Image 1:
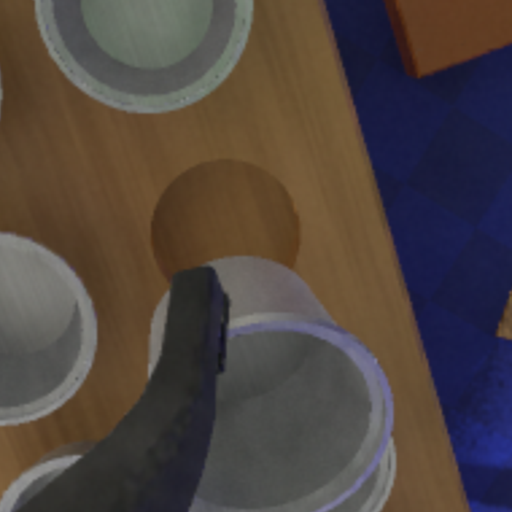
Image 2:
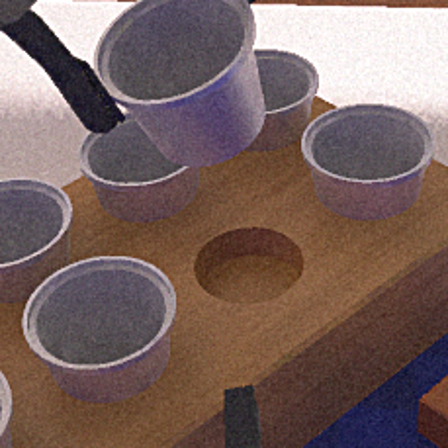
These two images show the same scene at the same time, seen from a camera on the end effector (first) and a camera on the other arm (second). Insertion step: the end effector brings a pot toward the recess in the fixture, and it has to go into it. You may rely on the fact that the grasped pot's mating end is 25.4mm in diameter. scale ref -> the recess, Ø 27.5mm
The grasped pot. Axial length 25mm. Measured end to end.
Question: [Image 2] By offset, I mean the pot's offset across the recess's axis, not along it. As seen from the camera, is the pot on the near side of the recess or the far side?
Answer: near

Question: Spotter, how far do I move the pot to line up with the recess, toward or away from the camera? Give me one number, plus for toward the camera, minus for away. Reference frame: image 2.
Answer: -0.9 mm

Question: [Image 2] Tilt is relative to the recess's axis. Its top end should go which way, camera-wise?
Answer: Away from the camera.

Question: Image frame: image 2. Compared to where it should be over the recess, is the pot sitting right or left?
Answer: left

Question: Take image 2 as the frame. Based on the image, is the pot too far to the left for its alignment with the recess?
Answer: Yes

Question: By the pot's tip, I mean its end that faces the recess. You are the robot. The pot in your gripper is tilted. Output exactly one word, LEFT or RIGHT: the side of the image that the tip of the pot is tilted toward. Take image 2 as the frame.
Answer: RIGHT

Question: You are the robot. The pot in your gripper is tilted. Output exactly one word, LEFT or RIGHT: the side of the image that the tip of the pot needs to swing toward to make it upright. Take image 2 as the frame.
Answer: LEFT
